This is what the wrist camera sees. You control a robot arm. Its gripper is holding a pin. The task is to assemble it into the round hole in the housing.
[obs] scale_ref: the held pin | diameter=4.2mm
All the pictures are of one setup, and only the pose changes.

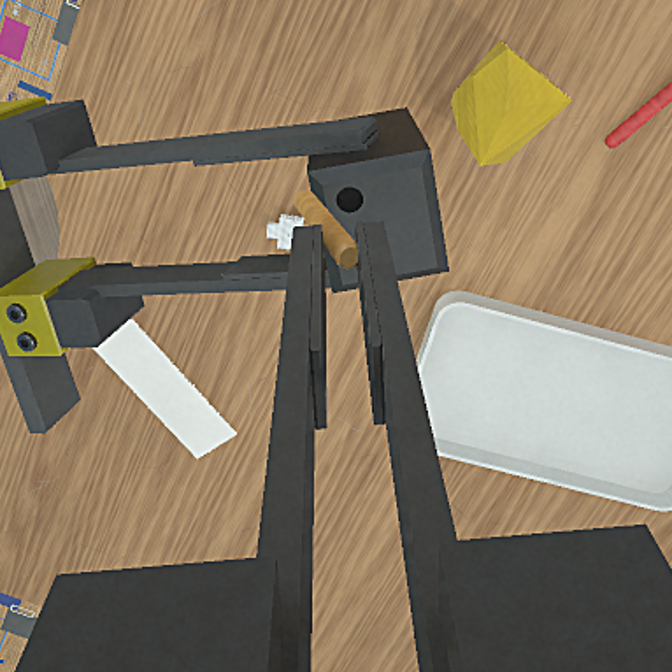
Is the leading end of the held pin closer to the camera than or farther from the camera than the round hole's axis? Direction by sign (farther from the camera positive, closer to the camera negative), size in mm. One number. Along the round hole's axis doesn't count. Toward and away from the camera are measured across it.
-1
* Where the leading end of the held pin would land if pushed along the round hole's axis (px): (304, 195)
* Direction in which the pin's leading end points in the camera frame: [-0.30, -0.26, 0.92]
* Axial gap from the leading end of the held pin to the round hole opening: 3 mm

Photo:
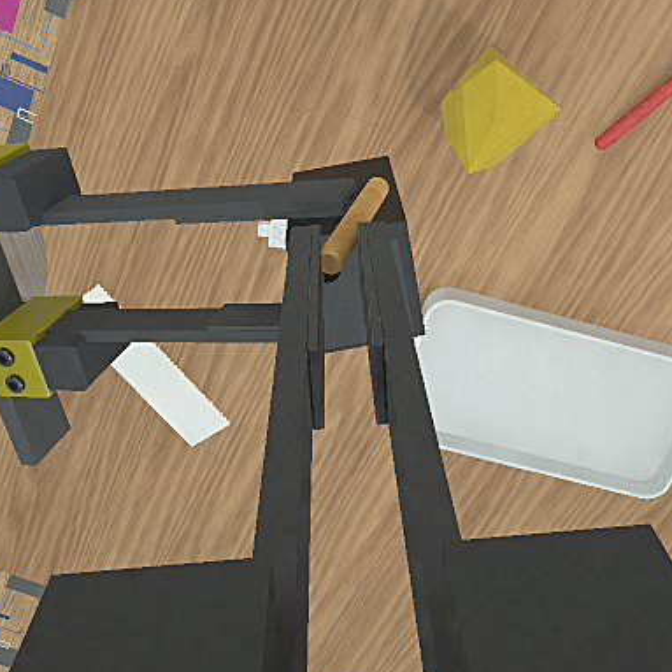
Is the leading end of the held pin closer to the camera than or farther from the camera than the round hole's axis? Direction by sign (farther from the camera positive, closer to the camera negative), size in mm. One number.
-17
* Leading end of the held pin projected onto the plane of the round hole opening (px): (378, 185)
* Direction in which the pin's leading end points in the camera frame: [0.23, -0.36, 0.90]
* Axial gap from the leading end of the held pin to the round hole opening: 1 mm

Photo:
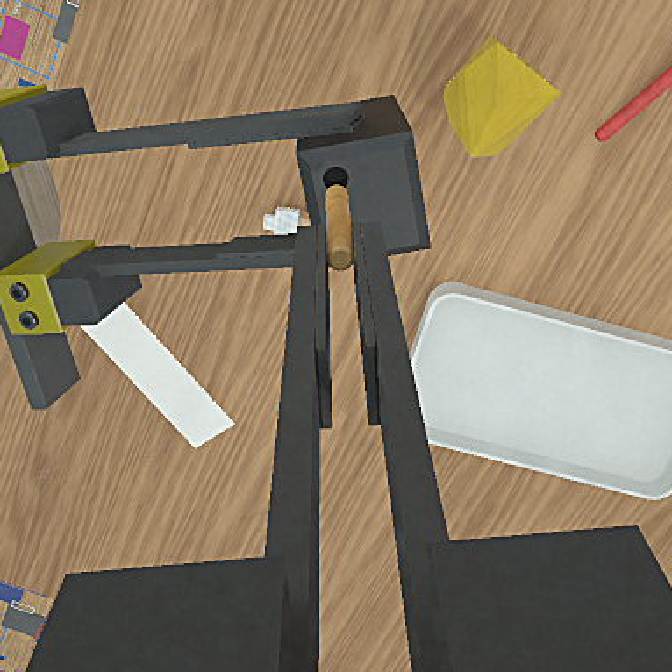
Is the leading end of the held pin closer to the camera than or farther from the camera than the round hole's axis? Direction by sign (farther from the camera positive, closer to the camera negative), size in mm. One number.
0
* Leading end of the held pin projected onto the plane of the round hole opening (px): (335, 179)
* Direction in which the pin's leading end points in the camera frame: [-0.07, -0.30, 0.95]
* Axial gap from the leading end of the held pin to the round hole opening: 11 mm

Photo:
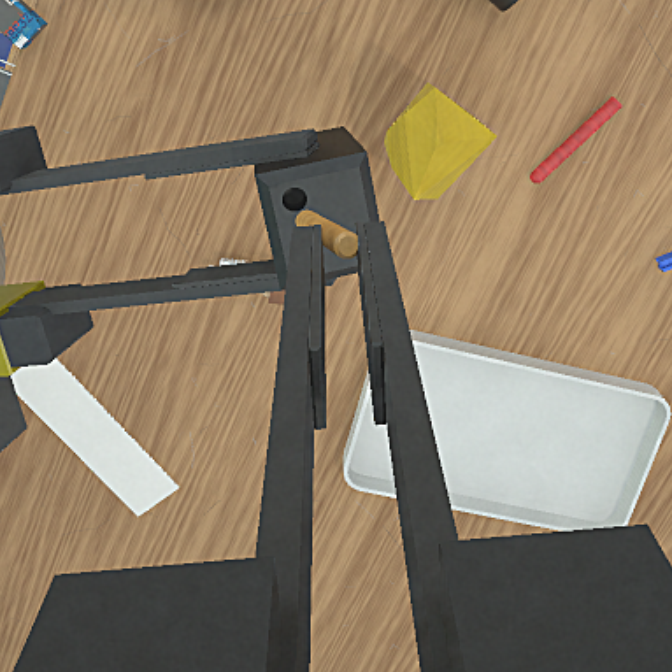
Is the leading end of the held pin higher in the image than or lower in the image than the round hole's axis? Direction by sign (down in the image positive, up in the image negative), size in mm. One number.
1
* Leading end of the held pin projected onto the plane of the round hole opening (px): (301, 202)
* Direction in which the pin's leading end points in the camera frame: [-0.29, -0.09, 0.95]
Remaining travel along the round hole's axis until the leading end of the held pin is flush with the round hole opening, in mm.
Can't tell exactly when looking along the axis: probably 6 to 23 mm. A look from the side would help.

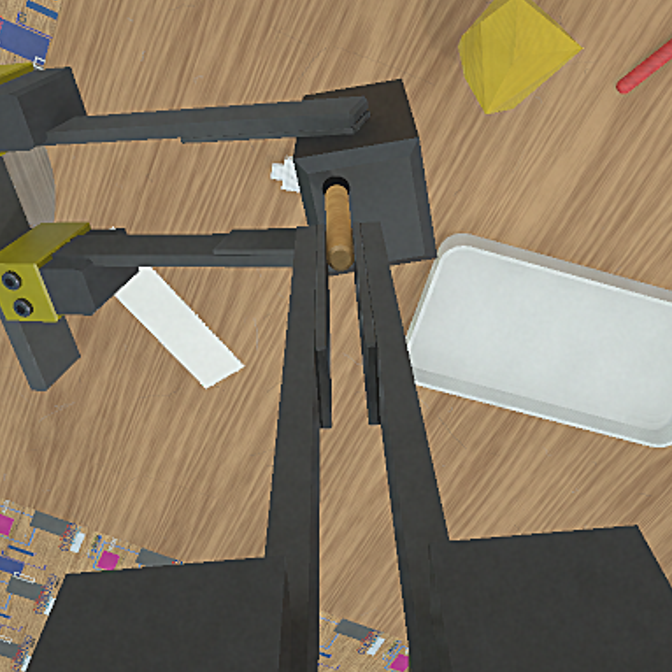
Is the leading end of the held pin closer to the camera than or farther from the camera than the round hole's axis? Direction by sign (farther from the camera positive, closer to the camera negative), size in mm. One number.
1
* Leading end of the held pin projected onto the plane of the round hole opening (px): (336, 194)
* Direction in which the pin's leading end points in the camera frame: [-0.07, -0.30, 0.95]
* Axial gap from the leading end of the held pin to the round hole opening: 0 mm

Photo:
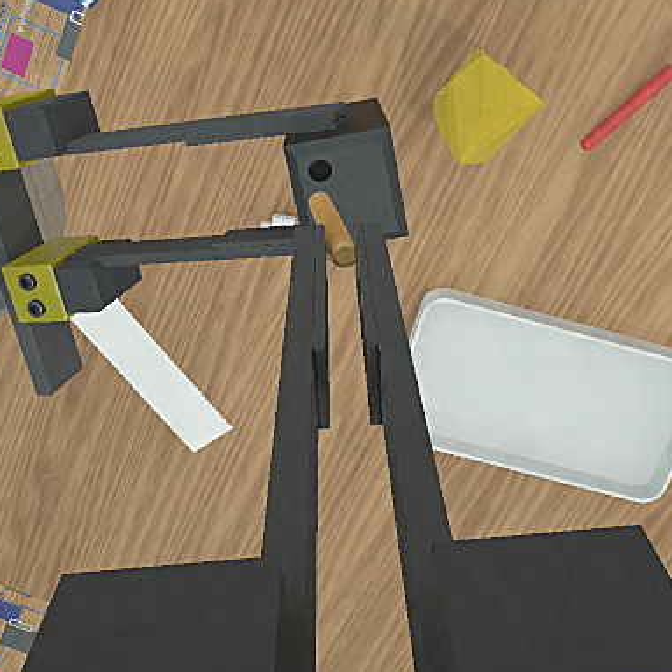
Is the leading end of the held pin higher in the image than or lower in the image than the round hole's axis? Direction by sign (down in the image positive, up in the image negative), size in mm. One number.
0
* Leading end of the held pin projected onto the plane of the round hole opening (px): (319, 169)
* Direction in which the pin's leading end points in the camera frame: [-0.20, -0.24, 0.95]
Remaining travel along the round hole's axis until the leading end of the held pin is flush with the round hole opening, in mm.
Can't tell exactly when looking along the axis: probably 16 to 34 mm. A look from the side would help.

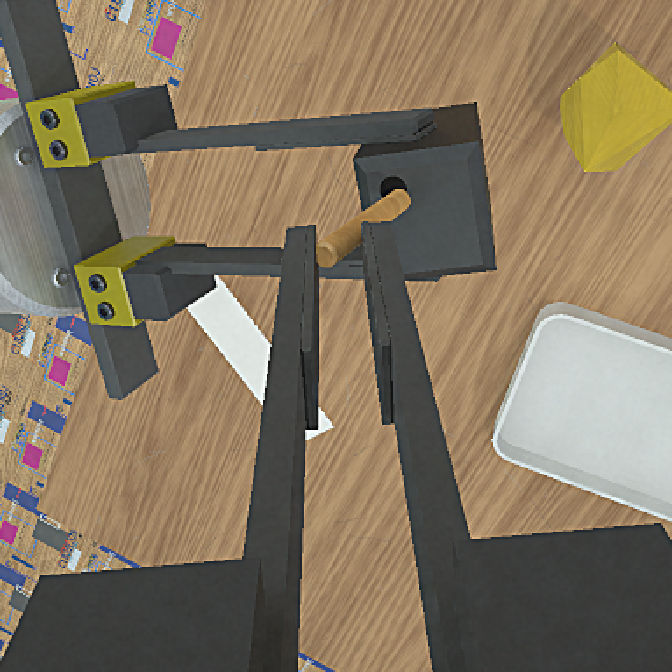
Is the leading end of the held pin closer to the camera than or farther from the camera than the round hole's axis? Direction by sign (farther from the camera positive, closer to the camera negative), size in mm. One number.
1
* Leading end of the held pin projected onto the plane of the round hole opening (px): (401, 196)
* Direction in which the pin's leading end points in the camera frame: [0.38, -0.26, 0.89]
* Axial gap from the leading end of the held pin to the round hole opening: 2 mm

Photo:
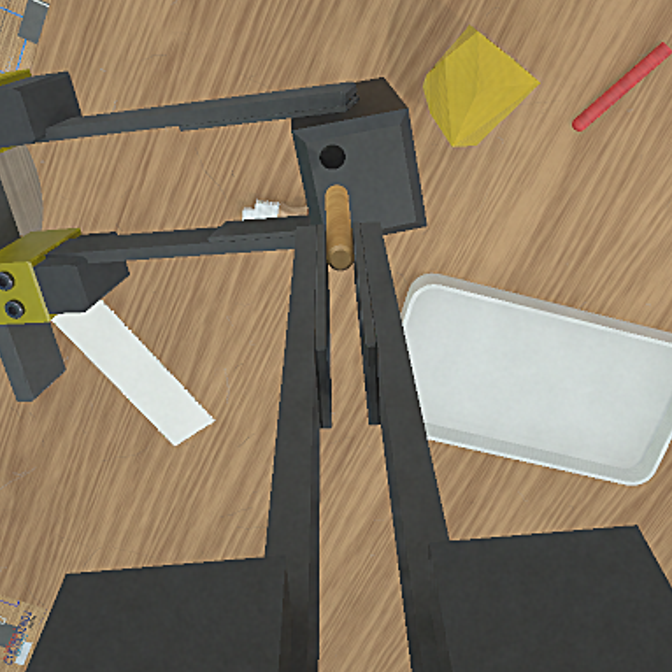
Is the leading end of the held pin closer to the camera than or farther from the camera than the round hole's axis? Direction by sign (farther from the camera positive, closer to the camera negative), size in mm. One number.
4
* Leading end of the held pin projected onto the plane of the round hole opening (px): (333, 177)
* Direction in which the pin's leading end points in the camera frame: [-0.07, -0.30, 0.95]
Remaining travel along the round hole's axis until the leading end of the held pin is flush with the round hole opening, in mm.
Can't tell exactly when looking along the axis: probably 3 to 19 mm. A look from the side would help.
